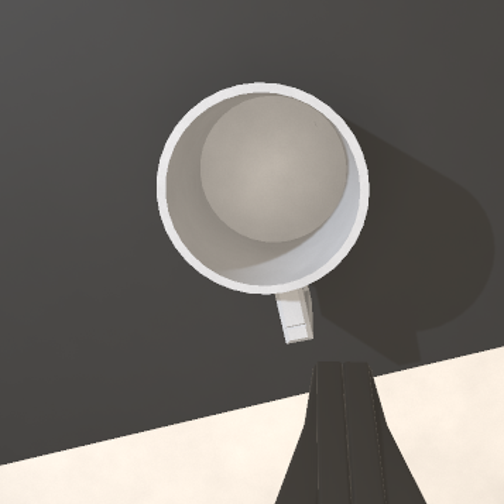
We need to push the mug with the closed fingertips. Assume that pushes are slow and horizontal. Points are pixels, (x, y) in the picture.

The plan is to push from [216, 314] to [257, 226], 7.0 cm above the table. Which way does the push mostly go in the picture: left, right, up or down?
up

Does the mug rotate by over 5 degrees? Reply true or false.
false
